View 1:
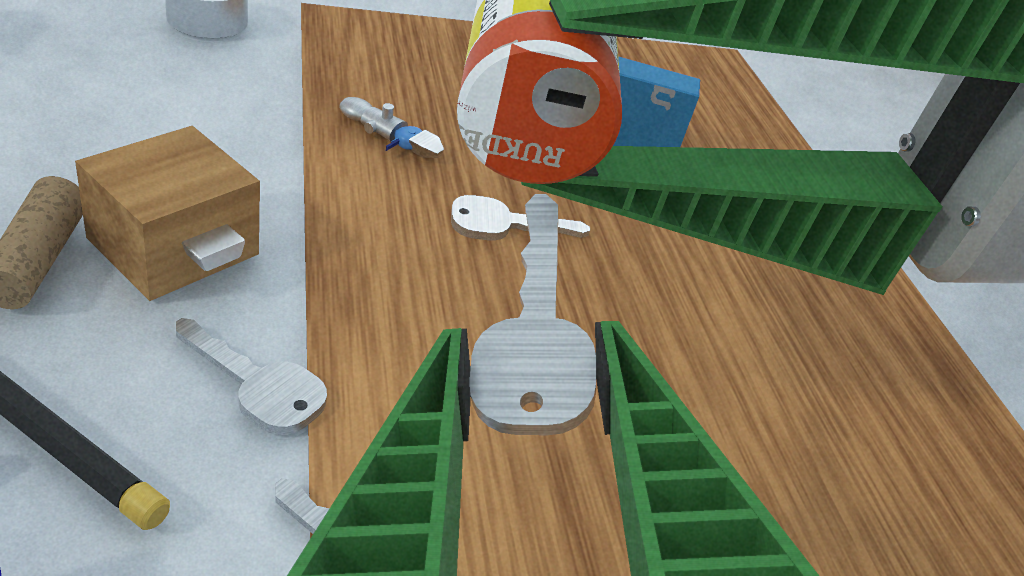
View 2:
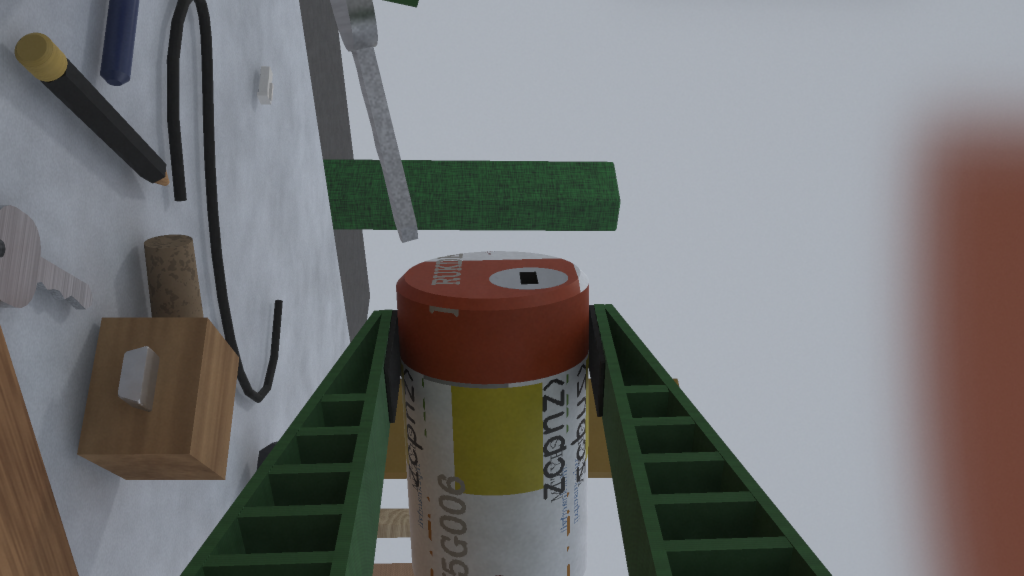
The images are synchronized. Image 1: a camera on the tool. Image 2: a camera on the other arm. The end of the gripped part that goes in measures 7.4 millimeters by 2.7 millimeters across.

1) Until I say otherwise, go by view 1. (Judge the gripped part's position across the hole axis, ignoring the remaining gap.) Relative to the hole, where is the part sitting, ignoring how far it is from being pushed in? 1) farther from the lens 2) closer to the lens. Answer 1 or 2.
1
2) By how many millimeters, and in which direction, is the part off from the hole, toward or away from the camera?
19.3 mm away from the camera
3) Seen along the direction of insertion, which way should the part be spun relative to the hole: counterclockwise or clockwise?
It should be spun clockwise.
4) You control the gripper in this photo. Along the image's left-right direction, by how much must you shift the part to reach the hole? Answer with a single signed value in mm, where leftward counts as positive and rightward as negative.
-4.3 mm
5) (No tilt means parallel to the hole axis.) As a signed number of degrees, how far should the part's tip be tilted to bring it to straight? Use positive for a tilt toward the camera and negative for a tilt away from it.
-11°
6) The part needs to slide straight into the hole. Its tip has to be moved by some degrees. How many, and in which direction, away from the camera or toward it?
11 degrees, away from the camera.
